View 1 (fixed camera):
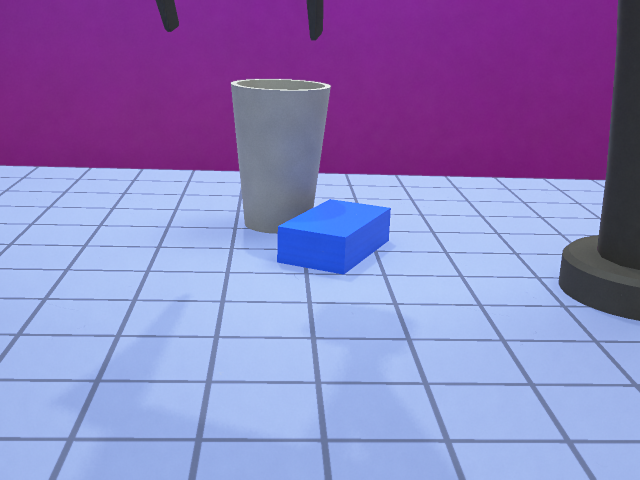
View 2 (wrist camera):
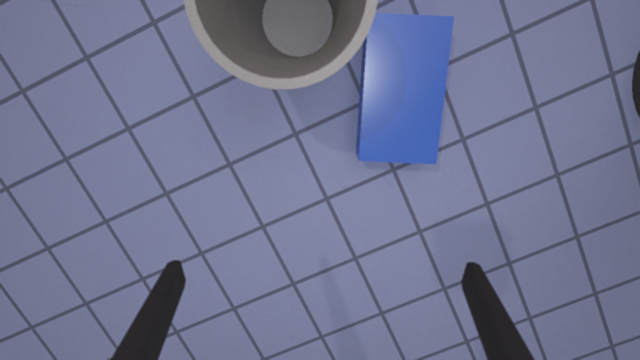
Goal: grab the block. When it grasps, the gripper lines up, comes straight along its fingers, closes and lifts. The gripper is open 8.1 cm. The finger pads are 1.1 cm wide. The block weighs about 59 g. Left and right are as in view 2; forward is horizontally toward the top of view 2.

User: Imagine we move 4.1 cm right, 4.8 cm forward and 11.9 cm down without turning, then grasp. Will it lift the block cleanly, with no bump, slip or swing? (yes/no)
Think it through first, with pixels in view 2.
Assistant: Open fingertips: (324, 85) and (474, 85)
Their height above the table: 0.7 cm
Way in: clear.
The fingers overlap it by 1.8 cm from their tips.
Width at the pads: 4.1 cm
Once gripped, the pads press on it head-on.
Weight: about 59 g
Center of mass: (400, 90)
The pads can hold that.
Answer: yes

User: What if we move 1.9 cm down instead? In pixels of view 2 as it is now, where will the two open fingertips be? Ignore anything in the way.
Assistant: (202, 243) and (444, 245)

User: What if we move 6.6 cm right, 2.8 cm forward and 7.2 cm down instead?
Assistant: (382, 134) and (567, 135)

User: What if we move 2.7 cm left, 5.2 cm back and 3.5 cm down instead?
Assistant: (158, 343) and (357, 345)
